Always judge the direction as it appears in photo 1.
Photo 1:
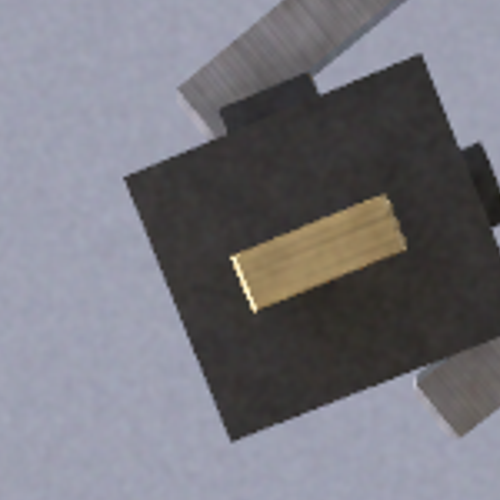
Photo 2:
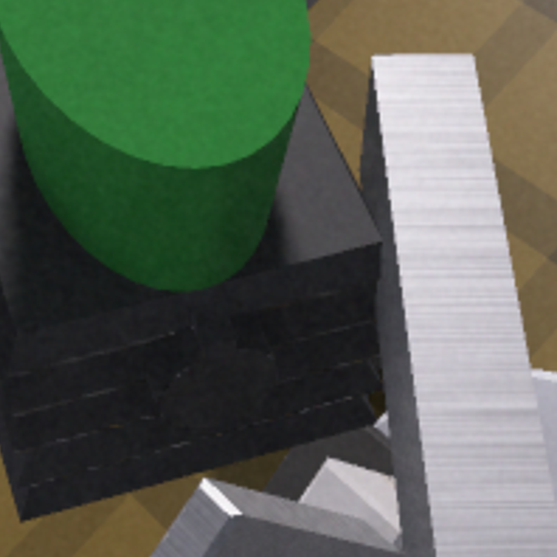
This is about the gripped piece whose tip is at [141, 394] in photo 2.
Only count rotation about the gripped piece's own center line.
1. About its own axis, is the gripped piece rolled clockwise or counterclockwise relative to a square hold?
Clockwise
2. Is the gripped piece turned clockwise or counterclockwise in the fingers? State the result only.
Clockwise
